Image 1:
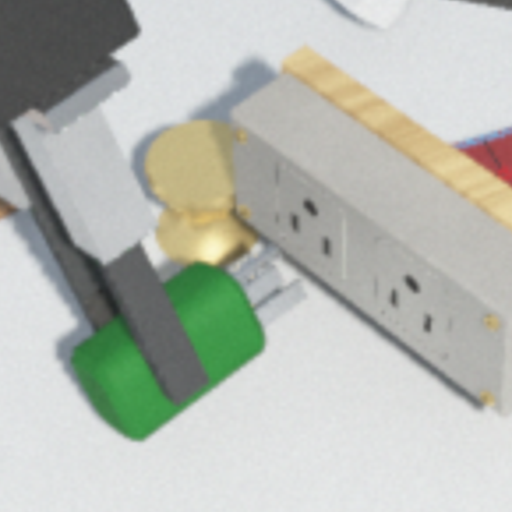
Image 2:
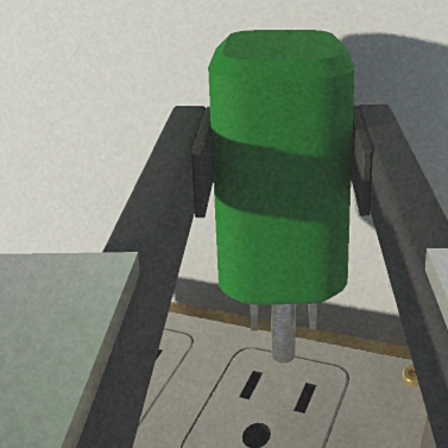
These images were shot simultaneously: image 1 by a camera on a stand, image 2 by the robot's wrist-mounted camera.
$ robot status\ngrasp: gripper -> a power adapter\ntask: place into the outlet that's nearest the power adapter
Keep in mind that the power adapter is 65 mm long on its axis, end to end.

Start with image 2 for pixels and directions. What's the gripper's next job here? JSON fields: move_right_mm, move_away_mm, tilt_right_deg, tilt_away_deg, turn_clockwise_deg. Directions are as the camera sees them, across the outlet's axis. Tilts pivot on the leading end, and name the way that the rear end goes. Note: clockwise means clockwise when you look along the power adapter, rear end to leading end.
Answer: {"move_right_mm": -6.1, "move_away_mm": -8.9, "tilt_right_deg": -8, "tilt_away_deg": -4, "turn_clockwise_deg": 23}

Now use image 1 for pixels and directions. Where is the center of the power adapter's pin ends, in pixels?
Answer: [284, 265]

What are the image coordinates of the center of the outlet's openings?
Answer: [310, 222]

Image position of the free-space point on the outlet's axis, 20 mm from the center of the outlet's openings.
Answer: [257, 260]

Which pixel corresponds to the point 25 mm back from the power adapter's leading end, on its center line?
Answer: [214, 317]

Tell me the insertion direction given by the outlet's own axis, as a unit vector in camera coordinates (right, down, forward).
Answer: [0.74, -0.51, 0.45]

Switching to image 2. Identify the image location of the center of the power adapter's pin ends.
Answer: [283, 337]

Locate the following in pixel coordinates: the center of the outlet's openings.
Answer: [268, 410]

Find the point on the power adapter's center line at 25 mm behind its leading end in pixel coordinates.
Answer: [282, 235]

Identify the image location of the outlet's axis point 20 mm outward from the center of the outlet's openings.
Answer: [253, 338]

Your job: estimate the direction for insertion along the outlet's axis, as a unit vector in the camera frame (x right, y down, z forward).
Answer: [0.13, 0.90, 0.42]

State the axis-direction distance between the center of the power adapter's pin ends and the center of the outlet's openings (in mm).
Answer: 10

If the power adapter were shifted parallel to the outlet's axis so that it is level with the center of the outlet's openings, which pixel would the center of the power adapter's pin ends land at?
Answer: [289, 371]

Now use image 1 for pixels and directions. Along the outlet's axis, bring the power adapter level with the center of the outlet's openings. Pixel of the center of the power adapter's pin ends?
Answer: [309, 247]
